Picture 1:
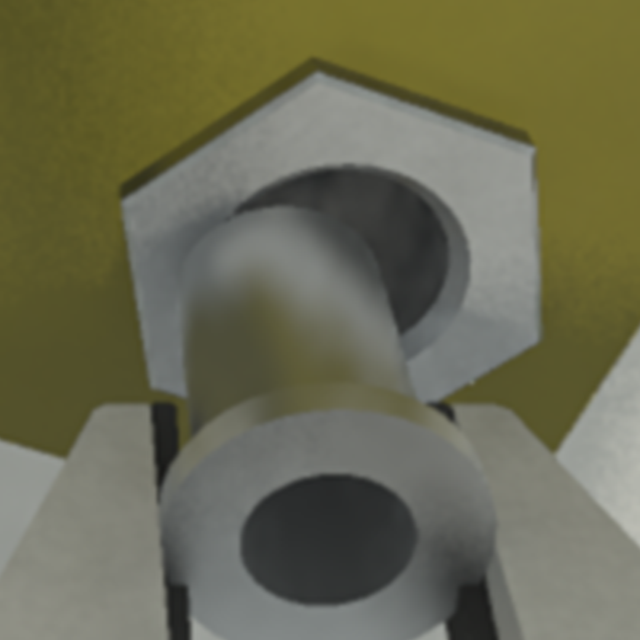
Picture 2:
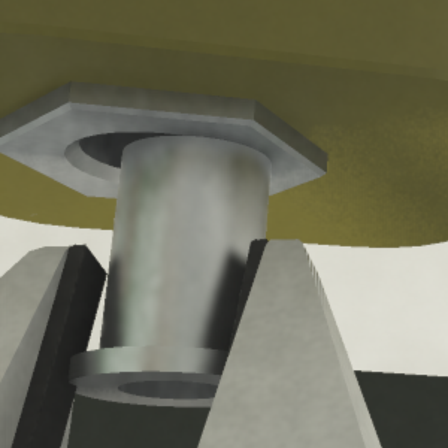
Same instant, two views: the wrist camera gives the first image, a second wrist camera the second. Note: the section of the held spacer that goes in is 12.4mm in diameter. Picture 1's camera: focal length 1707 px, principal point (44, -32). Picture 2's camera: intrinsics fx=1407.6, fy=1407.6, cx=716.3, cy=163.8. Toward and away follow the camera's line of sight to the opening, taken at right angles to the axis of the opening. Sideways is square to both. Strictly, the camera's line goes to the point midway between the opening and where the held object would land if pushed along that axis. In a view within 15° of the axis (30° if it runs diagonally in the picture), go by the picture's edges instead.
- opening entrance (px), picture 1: (337, 276)
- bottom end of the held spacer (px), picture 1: (277, 292)
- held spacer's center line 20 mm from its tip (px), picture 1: (327, 536)
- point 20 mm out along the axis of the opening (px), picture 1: (399, 518)
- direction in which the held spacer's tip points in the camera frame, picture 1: [0.00, -0.44, 0.90]
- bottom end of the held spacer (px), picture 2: (198, 159)
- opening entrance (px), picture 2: (163, 163)
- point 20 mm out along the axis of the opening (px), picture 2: (138, 387)
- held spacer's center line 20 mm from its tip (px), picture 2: (175, 386)
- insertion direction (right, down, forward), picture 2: [-0.02, -0.94, 0.33]
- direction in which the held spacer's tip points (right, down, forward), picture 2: [-0.02, -0.94, 0.33]
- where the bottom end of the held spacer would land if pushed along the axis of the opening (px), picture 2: (198, 158)
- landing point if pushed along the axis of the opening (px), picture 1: (277, 290)

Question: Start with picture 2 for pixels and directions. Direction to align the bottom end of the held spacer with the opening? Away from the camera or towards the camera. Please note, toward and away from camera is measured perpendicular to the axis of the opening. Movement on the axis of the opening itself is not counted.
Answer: away

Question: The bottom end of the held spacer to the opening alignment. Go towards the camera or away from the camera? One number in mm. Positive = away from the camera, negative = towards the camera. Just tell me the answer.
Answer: 2.3

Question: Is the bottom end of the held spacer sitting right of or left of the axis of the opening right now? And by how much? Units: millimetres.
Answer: right, 2.9 mm

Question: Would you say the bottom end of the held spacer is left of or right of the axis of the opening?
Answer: right
